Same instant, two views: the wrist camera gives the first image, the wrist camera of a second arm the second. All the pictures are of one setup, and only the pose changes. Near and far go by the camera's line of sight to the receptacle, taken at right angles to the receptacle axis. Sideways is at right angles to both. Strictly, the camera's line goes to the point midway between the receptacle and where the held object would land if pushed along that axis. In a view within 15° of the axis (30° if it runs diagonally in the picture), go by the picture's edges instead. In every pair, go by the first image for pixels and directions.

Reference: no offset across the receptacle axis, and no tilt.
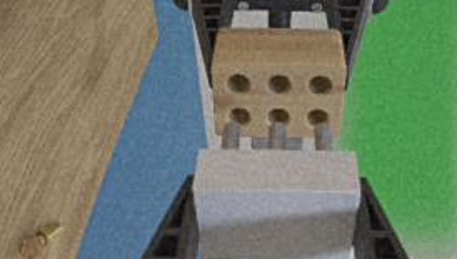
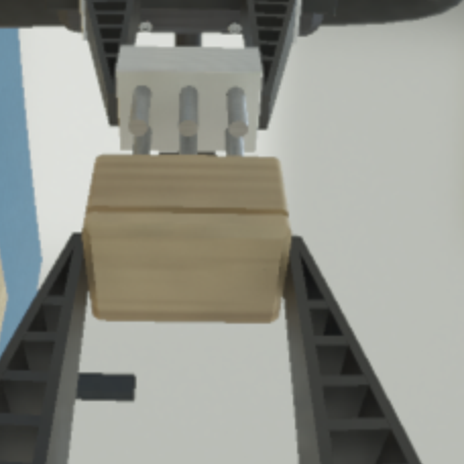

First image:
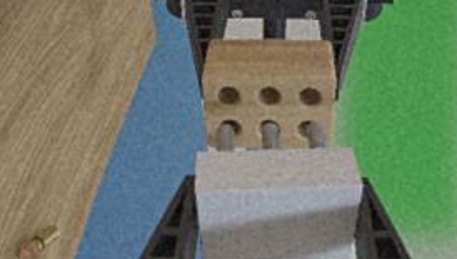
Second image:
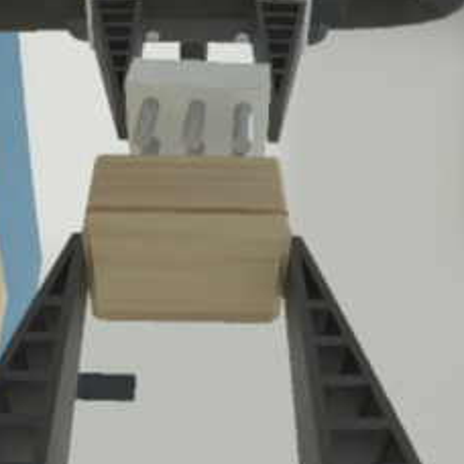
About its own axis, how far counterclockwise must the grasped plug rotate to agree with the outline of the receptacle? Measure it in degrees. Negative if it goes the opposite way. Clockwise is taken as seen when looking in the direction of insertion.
1
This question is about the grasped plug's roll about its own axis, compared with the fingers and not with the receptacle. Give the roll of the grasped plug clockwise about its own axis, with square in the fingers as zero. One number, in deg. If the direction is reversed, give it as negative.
1
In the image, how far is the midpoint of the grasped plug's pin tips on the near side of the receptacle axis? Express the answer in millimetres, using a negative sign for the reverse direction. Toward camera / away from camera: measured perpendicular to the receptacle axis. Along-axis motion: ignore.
3.0

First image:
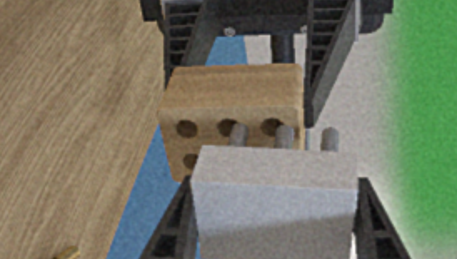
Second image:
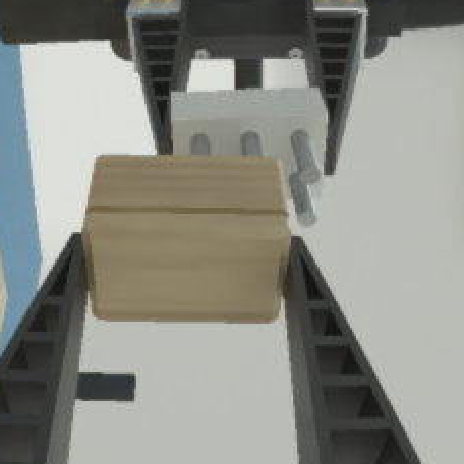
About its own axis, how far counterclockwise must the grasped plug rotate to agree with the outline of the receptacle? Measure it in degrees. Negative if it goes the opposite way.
3
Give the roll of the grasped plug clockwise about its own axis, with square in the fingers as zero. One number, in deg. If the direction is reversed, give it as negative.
-1
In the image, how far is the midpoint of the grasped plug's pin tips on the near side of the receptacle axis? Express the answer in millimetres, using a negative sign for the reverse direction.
4.2

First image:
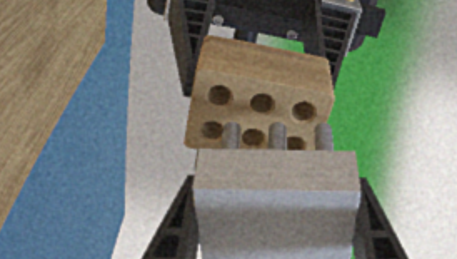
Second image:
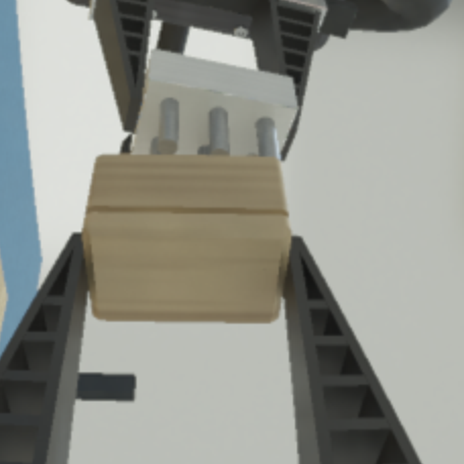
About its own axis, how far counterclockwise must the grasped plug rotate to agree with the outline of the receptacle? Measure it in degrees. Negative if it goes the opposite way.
-12
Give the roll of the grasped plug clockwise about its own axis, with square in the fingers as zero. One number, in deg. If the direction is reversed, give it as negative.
0
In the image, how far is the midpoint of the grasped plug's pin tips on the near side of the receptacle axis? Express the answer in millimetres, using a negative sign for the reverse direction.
-1.1

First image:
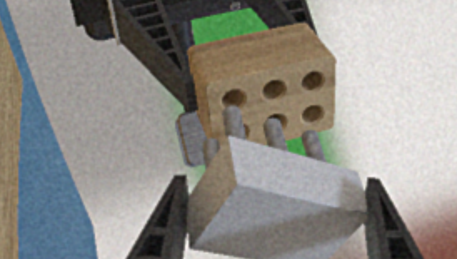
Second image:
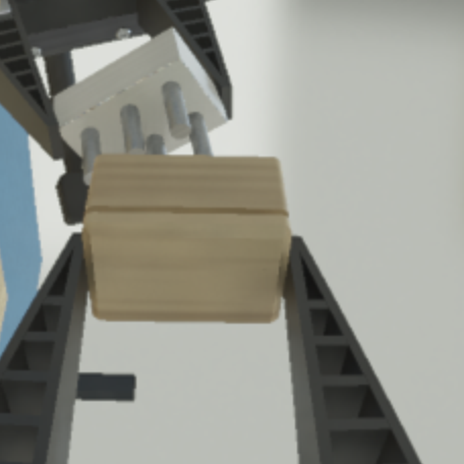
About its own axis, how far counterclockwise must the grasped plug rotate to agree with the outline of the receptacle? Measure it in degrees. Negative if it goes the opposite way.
31
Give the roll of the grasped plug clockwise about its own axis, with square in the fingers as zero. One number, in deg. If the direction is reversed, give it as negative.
30
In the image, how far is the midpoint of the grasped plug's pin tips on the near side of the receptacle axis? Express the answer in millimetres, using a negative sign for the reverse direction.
4.7
